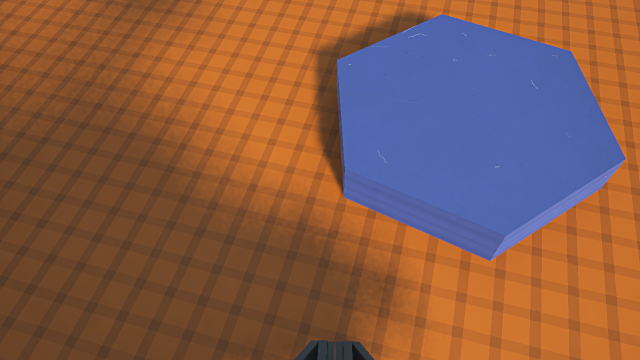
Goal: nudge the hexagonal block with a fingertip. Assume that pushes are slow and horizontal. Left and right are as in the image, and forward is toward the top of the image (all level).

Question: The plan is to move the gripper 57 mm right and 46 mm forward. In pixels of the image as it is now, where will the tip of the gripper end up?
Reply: (542, 178)

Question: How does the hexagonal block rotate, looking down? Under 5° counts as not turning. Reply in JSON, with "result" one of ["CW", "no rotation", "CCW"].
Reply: {"result": "CCW"}

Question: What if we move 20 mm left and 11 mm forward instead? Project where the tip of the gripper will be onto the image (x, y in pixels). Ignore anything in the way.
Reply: (247, 306)
